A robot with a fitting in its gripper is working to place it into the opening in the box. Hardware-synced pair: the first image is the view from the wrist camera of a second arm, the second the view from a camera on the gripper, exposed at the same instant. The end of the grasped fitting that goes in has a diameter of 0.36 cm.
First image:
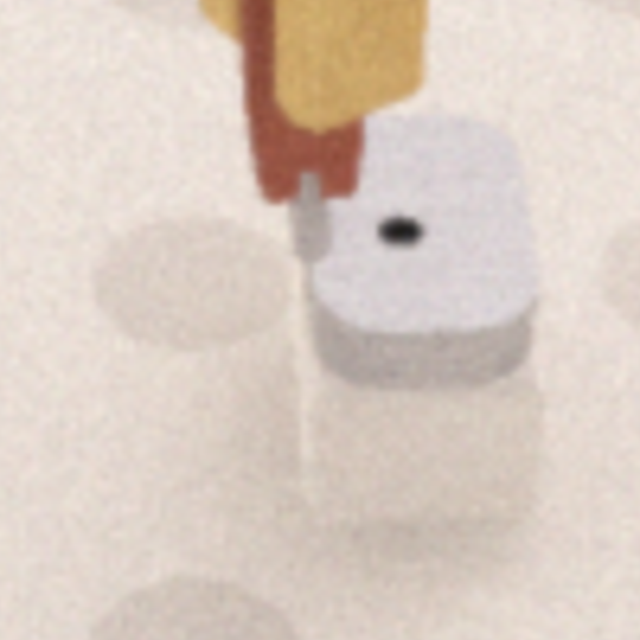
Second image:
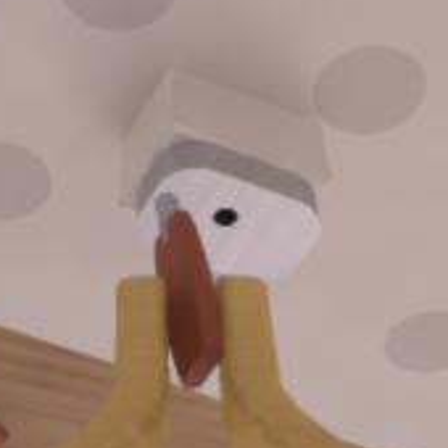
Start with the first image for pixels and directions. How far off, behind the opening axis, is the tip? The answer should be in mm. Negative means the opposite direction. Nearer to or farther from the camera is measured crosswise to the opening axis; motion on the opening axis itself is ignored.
-17.2
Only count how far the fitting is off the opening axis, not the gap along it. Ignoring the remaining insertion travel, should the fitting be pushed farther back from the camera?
Yes.
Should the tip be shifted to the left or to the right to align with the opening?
right
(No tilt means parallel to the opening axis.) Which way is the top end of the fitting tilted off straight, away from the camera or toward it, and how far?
Away from the camera, 6 degrees
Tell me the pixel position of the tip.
[311, 250]
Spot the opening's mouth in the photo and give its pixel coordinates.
[400, 231]
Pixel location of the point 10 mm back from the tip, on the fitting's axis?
[307, 150]
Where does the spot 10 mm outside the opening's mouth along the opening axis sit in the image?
[405, 145]
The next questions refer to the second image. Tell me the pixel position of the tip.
[165, 201]
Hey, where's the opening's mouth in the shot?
[225, 217]
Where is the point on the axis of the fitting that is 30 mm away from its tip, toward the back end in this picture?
[202, 366]
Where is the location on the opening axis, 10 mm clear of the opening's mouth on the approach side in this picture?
[230, 261]
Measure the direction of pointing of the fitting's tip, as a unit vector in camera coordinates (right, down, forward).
[-0.13, -0.54, 0.83]
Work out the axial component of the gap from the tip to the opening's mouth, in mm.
12.4 mm
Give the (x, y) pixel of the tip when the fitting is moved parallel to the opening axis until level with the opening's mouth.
[163, 147]
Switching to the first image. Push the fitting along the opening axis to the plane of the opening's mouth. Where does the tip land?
[308, 357]
